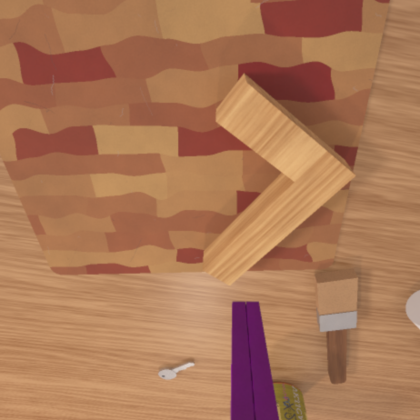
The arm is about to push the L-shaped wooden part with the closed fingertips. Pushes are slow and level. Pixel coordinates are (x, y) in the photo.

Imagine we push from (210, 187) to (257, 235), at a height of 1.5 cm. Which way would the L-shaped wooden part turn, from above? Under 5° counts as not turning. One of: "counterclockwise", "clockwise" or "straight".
counterclockwise
